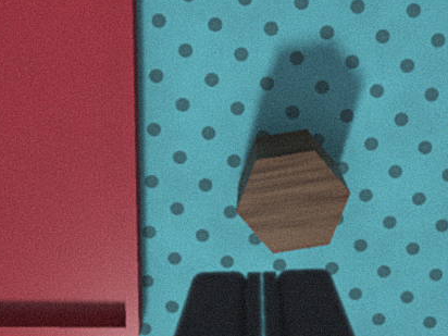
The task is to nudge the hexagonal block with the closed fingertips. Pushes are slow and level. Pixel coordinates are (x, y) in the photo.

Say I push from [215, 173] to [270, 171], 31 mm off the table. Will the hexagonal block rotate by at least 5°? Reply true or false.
true
